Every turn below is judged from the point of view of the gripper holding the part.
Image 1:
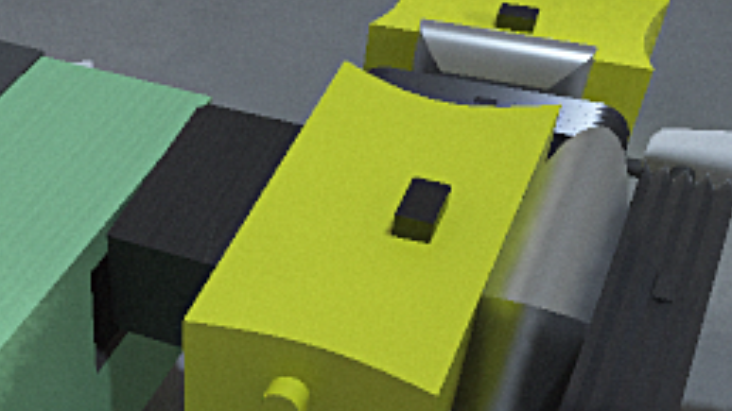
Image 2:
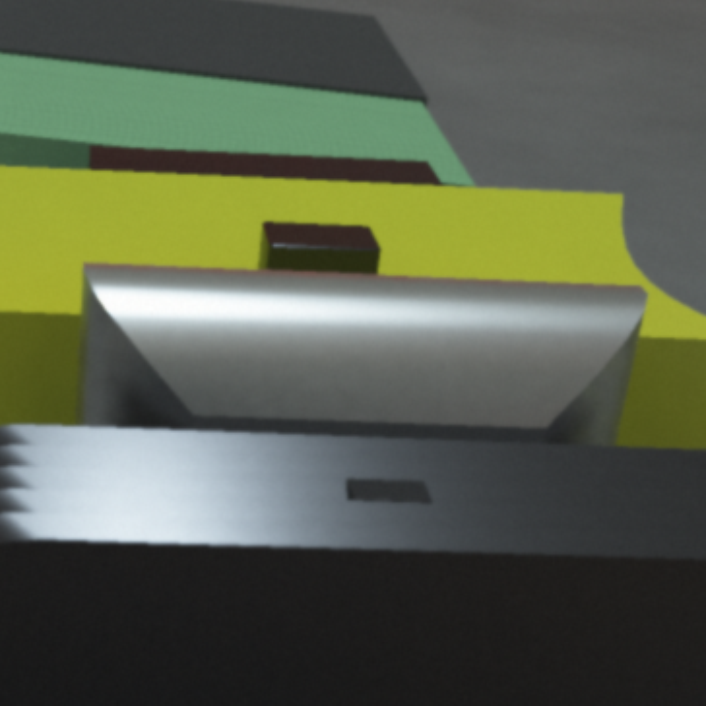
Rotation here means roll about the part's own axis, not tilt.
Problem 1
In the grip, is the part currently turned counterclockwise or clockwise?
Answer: Clockwise
